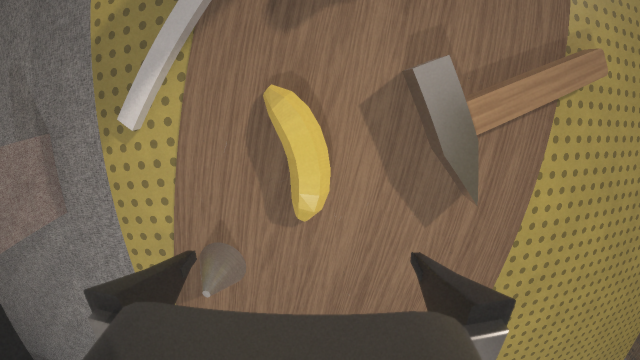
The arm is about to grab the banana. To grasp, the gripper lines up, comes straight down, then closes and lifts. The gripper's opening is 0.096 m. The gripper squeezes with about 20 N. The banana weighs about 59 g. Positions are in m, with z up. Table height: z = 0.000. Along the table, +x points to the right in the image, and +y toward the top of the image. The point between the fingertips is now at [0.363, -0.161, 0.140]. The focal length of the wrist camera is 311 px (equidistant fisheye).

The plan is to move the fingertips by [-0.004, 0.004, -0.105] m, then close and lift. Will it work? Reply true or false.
false
